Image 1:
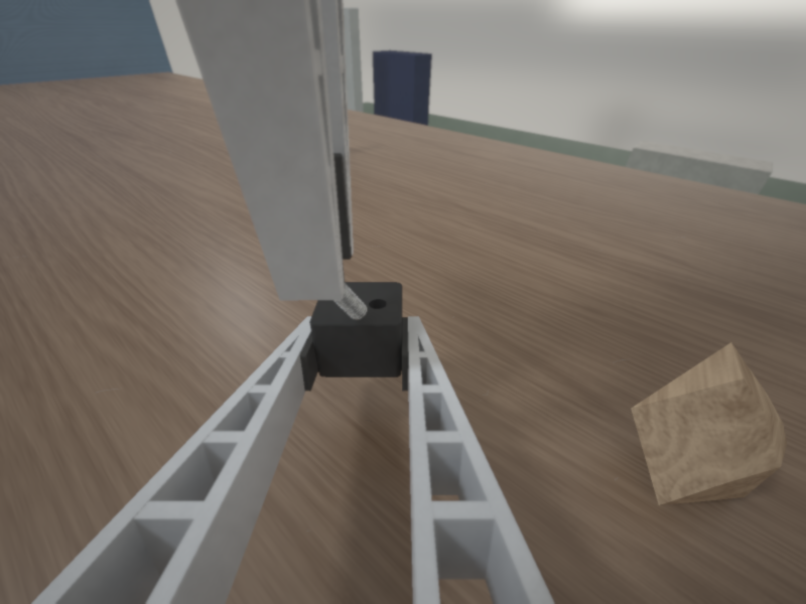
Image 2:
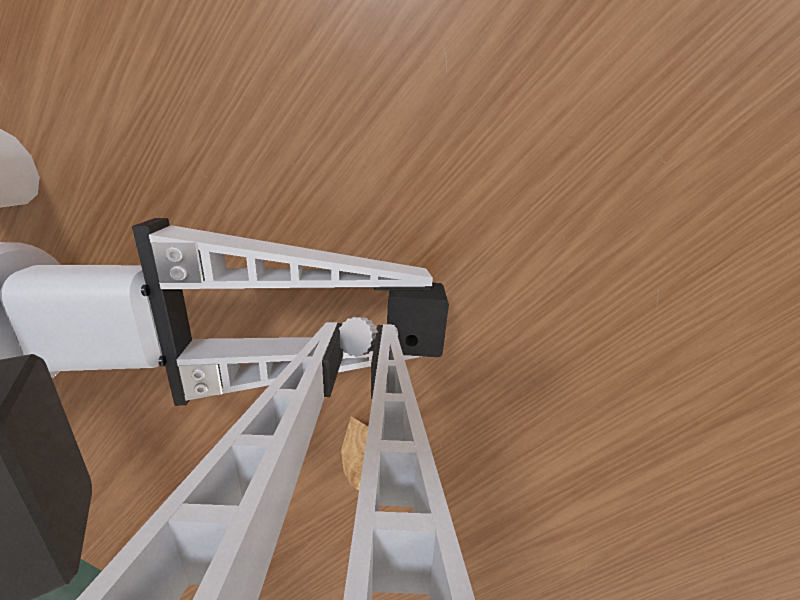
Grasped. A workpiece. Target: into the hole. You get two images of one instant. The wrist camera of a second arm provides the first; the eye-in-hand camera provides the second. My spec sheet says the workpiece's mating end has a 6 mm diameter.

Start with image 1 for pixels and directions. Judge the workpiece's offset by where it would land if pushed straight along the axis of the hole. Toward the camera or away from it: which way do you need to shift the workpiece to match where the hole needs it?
Away

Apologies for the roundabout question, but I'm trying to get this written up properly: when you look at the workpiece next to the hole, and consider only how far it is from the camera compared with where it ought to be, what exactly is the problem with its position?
It's too close to the camera

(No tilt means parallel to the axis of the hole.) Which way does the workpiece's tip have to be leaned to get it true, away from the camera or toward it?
Toward

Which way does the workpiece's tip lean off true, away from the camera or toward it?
Away

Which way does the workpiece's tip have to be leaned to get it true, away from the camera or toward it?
Toward

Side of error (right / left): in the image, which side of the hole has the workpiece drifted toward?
Left

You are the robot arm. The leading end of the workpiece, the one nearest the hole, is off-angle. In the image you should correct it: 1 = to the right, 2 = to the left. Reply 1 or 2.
2
